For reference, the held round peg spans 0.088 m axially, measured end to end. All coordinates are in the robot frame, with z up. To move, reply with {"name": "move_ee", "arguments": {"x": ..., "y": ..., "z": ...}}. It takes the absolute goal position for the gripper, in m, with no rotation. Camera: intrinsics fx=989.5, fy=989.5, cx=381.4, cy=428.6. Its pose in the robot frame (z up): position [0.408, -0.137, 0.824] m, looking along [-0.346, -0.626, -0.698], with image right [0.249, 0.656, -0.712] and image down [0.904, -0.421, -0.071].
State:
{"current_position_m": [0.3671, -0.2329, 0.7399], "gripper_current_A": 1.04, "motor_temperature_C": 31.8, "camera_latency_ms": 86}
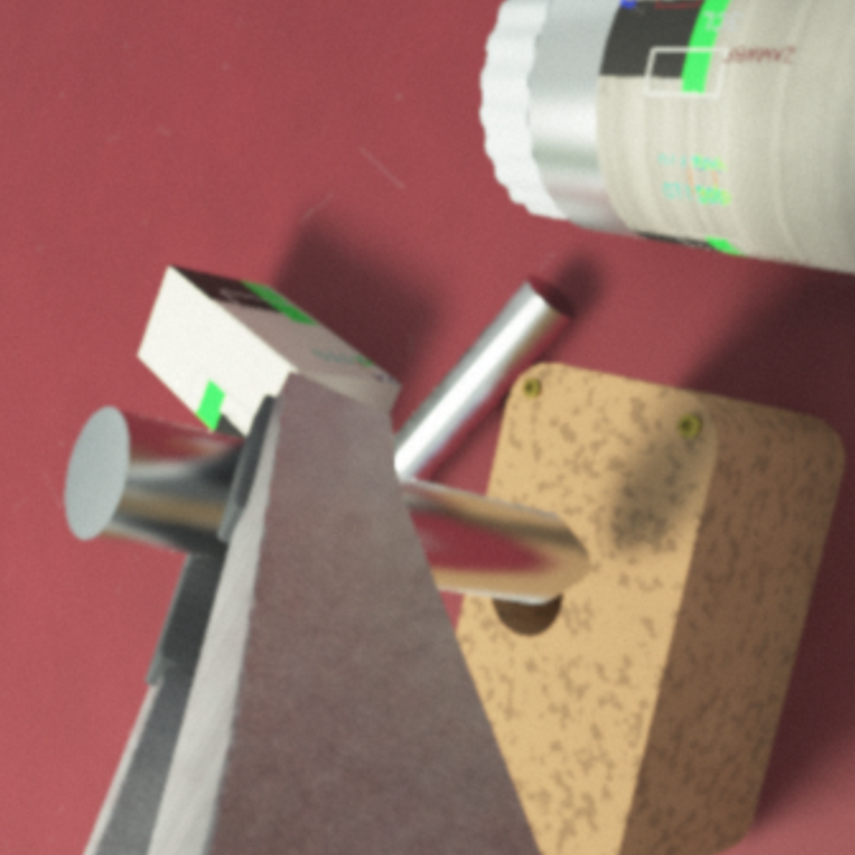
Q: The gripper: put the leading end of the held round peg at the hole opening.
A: {"name": "move_ee", "arguments": {"x": 0.3665, "y": -0.2506, "z": 0.7312}}
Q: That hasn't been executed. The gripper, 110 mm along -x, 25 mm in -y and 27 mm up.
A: {"name": "move_ee", "arguments": {"x": 0.2571, "y": -0.2579, "z": 0.7669}}
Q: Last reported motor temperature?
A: 31.8 C
